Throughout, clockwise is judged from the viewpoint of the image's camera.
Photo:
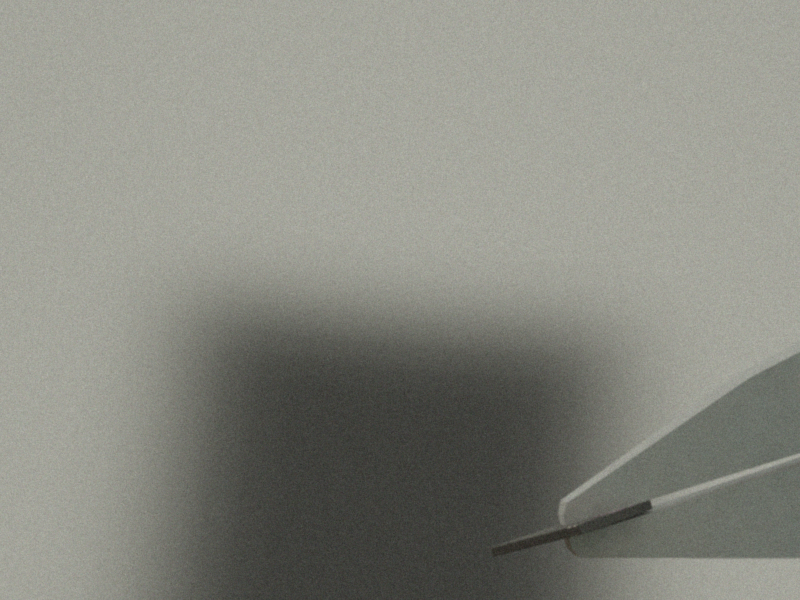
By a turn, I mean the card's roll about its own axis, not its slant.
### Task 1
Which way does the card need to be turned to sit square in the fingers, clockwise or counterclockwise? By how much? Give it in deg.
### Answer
8 degrees clockwise
